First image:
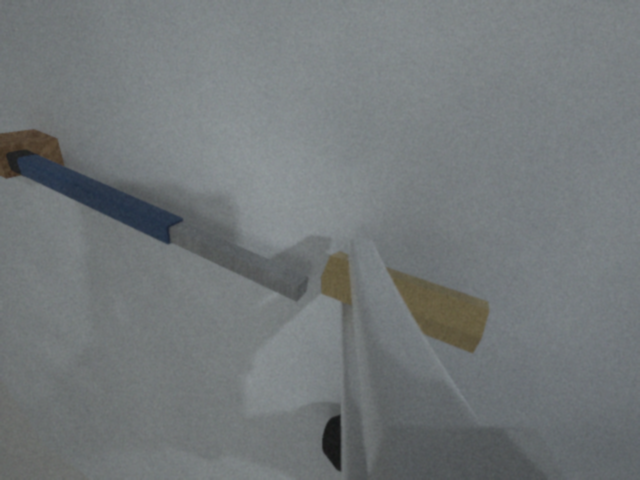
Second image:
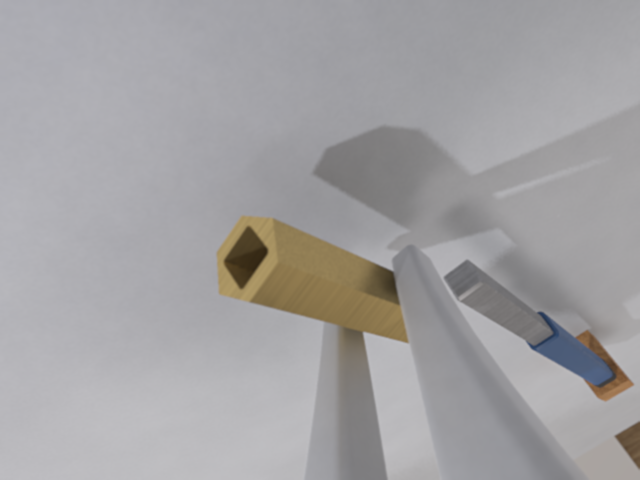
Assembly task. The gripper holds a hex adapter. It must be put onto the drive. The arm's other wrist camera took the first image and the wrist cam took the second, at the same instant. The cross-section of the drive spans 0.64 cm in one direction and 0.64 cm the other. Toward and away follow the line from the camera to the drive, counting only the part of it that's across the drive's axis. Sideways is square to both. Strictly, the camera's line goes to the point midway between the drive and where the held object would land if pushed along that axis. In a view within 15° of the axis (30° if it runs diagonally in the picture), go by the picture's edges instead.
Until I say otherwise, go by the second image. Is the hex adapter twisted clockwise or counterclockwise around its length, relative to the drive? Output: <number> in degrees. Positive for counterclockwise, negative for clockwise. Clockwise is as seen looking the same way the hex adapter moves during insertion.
+14
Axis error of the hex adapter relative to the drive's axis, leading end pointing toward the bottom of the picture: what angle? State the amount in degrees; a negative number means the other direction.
-3
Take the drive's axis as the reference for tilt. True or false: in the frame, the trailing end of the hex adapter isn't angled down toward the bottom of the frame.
False
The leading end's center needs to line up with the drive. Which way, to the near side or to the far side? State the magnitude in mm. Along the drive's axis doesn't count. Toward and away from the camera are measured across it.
4 mm to the near side
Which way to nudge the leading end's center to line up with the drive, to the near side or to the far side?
near side
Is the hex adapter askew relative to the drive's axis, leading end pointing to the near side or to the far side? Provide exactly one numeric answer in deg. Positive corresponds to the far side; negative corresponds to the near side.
-1
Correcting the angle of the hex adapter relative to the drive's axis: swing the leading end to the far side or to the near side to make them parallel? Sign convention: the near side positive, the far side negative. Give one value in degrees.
-1
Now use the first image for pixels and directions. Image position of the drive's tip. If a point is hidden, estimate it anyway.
(303, 289)
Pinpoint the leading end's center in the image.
(329, 271)
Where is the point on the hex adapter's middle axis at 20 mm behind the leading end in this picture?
(398, 297)
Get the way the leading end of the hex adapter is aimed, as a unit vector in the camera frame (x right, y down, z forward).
[-0.89, -0.30, 0.35]
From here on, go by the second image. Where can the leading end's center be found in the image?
(401, 310)
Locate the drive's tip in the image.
(462, 279)
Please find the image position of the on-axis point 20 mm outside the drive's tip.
(415, 247)
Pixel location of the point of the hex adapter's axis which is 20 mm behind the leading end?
(337, 288)
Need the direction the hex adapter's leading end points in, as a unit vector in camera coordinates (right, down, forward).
[0.64, 0.28, 0.72]
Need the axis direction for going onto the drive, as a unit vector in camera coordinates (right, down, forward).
[0.60, 0.32, 0.73]
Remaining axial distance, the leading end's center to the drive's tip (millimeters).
8 mm
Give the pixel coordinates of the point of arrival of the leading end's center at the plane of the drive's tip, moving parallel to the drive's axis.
(419, 319)
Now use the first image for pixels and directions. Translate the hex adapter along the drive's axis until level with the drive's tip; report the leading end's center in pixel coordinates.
(305, 261)
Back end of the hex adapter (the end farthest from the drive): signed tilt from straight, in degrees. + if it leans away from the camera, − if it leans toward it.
-2°
